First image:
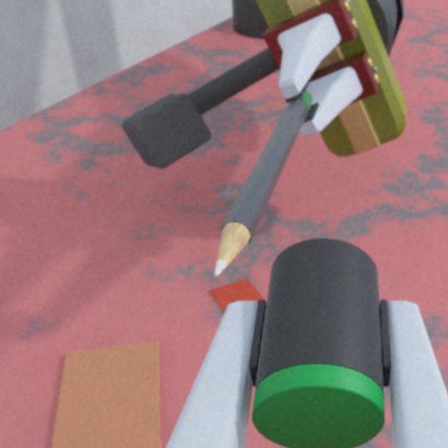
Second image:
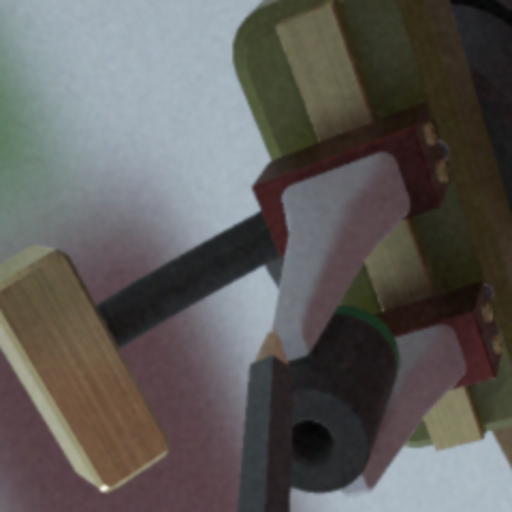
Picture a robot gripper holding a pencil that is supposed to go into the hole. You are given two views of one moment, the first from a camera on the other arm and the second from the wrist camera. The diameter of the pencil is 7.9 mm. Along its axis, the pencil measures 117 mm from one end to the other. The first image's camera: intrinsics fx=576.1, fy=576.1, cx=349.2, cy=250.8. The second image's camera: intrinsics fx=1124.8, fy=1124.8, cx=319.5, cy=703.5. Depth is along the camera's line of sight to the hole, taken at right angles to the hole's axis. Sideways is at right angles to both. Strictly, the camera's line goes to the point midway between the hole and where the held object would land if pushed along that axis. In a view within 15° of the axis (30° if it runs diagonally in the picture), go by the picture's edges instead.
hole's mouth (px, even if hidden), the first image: (324, 275)
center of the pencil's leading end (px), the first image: (216, 275)
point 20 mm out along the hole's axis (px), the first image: (327, 212)
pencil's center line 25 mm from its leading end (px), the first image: (244, 217)
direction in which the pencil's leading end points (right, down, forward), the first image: [-0.09, 0.55, -0.83]
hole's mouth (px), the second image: (310, 442)
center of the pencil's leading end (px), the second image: (273, 326)
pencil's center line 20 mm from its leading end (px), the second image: (269, 387)
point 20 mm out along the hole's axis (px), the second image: (284, 503)
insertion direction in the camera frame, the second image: [0.21, -0.68, 0.70]
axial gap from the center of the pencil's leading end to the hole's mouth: 0.0044 m
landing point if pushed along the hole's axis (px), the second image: (279, 315)
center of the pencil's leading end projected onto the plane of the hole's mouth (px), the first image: (212, 290)
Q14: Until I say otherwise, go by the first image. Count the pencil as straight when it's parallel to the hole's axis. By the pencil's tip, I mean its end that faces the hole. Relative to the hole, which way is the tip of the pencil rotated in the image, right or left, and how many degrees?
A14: Left, 7 degrees
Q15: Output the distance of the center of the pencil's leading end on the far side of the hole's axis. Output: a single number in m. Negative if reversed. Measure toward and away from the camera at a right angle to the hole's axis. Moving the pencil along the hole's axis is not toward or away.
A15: 0.0090
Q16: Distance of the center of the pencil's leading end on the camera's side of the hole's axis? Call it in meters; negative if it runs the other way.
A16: -0.0090
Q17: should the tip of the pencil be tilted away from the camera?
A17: yes
